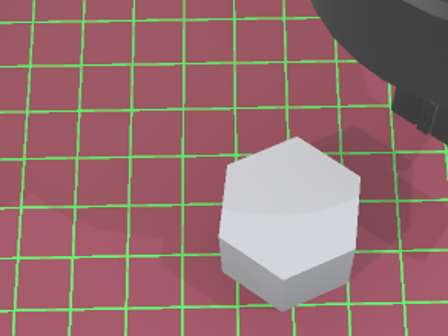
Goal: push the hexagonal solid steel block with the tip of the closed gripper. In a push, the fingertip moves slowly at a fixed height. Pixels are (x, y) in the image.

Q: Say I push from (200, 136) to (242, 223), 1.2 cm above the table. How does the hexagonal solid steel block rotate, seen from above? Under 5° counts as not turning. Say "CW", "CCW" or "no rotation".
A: CCW
